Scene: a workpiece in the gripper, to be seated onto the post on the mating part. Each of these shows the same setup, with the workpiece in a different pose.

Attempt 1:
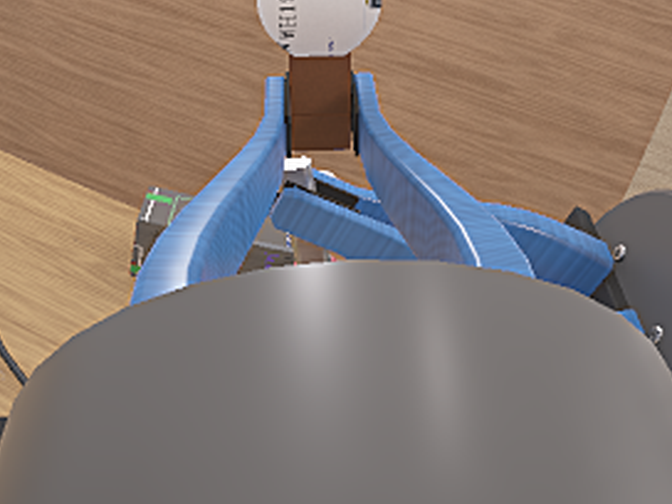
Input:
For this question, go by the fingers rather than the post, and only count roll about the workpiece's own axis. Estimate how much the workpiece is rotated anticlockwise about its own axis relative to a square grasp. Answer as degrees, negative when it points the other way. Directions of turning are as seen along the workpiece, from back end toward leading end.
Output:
0
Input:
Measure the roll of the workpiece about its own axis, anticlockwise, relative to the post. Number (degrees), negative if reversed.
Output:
0
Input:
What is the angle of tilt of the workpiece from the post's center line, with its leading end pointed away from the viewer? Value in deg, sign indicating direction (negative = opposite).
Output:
1

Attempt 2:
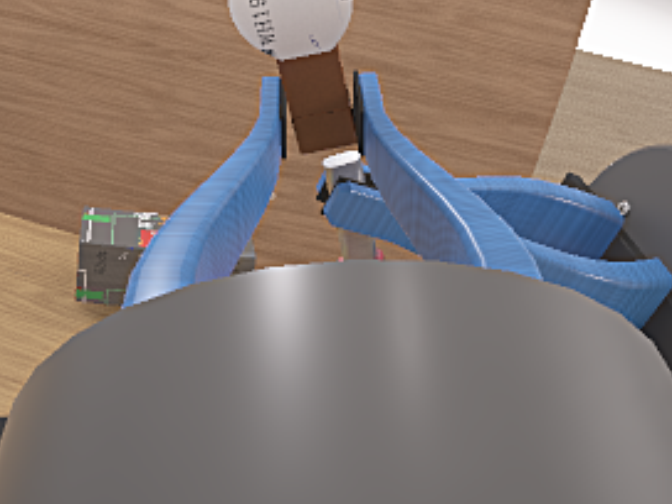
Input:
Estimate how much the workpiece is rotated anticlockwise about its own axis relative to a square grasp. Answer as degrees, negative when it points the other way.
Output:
0
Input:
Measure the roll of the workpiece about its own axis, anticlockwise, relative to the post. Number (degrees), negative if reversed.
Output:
-12
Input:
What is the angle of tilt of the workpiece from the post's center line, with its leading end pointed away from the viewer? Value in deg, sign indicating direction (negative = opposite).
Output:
-4

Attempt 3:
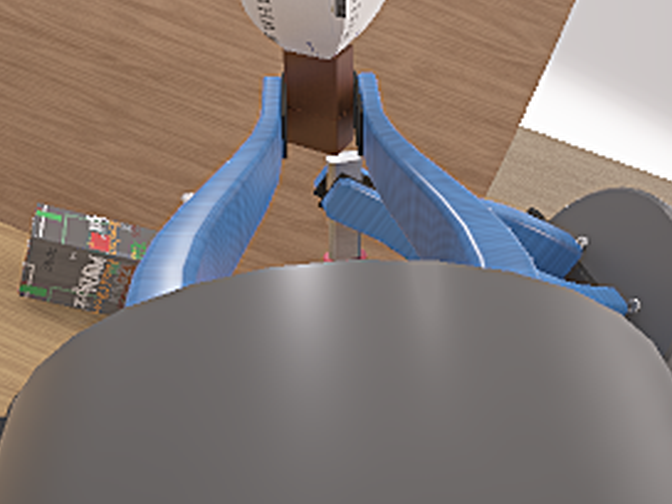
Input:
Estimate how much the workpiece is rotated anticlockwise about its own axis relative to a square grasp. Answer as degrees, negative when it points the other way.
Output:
-31
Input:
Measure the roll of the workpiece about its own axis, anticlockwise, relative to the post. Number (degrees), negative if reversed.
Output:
-44
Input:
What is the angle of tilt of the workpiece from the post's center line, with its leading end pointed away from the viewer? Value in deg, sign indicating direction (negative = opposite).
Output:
1

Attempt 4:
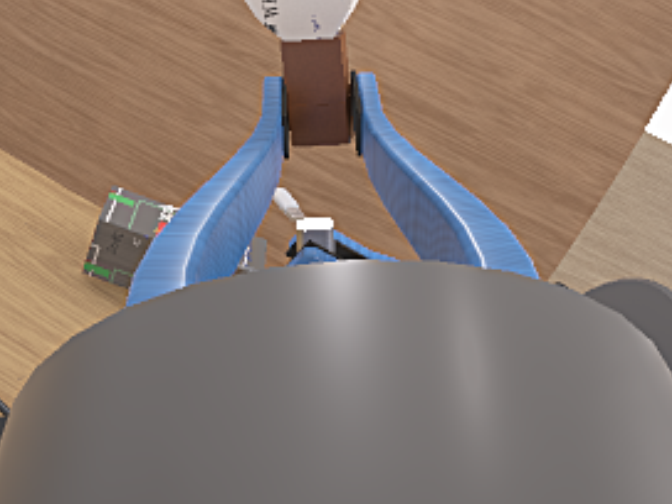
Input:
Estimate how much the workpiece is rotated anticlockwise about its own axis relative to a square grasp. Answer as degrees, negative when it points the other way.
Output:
-11
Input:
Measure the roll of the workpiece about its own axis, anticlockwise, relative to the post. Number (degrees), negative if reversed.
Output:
-11
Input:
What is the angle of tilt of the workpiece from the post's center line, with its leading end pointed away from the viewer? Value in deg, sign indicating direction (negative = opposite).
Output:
-15

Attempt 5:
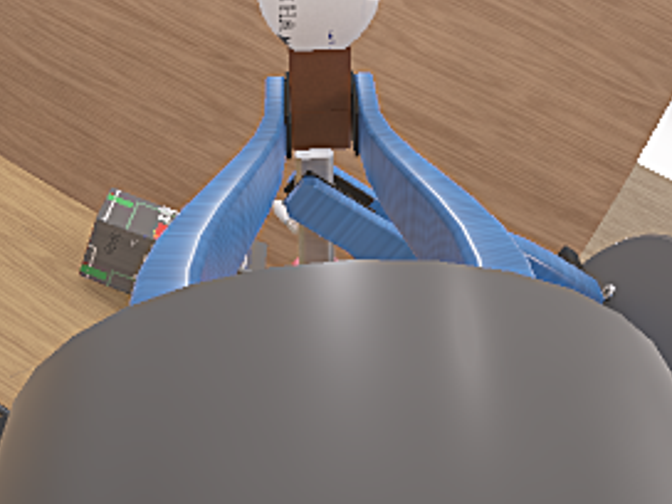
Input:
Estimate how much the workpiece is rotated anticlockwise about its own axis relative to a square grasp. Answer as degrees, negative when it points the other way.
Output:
0
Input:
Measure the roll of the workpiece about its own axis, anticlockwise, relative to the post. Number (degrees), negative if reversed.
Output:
0
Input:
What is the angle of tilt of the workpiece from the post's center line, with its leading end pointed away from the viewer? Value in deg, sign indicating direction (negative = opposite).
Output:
-2

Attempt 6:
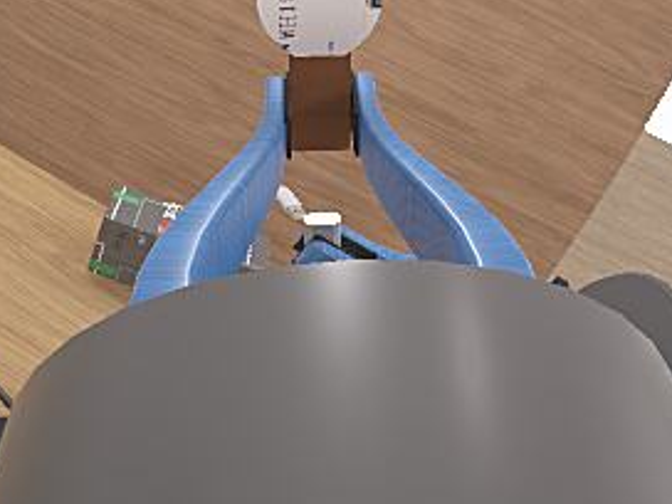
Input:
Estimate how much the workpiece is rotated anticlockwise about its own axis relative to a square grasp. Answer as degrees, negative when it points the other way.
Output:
0
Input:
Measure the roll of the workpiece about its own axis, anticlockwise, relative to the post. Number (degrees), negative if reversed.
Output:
0
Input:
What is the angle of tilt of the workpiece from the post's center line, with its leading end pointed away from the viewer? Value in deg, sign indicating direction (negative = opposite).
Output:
0
